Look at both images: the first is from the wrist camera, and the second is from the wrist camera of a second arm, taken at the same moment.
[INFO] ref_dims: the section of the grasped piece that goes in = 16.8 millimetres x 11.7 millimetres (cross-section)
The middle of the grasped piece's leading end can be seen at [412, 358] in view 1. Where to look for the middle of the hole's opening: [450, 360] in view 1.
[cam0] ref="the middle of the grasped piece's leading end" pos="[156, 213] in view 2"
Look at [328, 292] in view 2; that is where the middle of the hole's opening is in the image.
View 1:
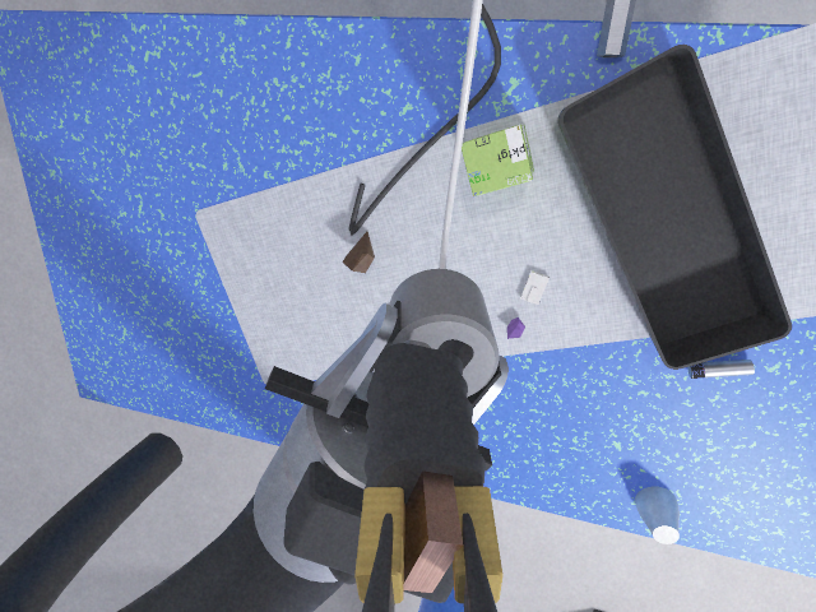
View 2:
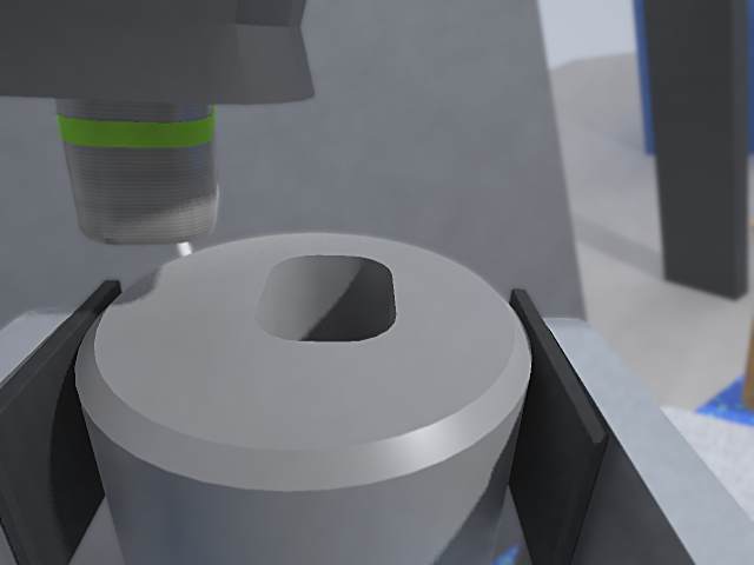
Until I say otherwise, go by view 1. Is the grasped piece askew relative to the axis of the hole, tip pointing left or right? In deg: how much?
2 deg left

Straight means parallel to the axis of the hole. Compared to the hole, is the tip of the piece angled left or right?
Left.

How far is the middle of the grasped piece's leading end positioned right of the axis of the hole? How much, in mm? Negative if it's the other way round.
-14

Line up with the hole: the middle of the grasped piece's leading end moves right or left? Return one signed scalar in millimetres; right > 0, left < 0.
14

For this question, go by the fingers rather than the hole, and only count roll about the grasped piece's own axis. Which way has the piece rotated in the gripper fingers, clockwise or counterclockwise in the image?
Clockwise

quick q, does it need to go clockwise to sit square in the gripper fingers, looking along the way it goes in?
no

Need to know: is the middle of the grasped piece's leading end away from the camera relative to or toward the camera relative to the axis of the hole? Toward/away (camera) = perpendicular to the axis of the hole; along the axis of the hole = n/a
toward

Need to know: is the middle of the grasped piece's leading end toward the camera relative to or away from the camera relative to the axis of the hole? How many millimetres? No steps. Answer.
9 mm toward

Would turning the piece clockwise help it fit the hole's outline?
Yes.

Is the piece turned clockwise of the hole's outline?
No.

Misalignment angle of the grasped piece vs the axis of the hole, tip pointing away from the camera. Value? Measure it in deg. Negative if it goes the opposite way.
-1
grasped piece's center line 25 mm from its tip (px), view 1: [416, 409]
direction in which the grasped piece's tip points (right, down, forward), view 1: [-0.05, -0.55, 0.84]
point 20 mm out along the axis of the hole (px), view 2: [327, 95]
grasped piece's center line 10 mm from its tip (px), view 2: [144, 107]
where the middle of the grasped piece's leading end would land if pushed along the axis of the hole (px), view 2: [168, 290]
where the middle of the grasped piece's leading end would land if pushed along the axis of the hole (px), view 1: [411, 344]
